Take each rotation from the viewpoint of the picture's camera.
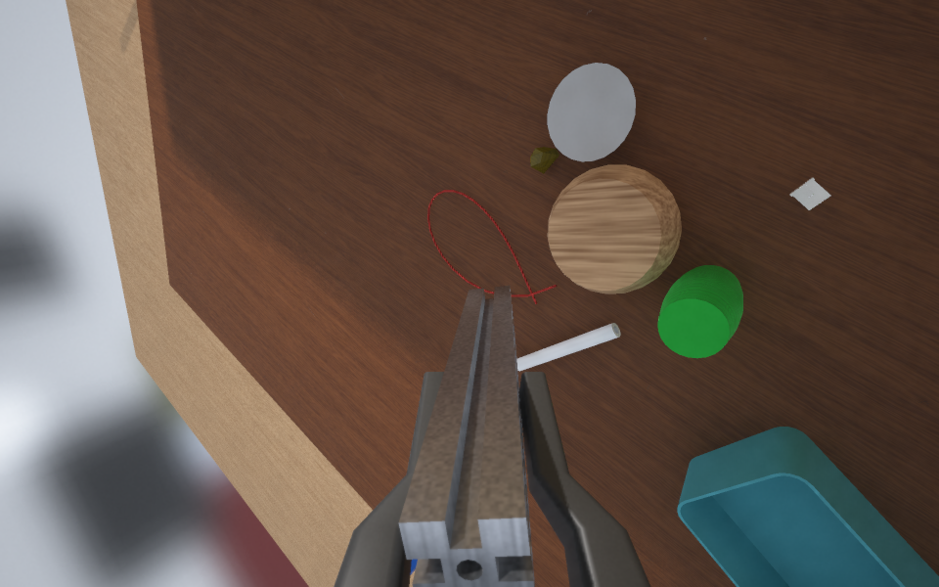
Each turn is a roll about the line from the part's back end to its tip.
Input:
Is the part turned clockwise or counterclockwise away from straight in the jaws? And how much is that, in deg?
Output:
7.6 degrees counterclockwise
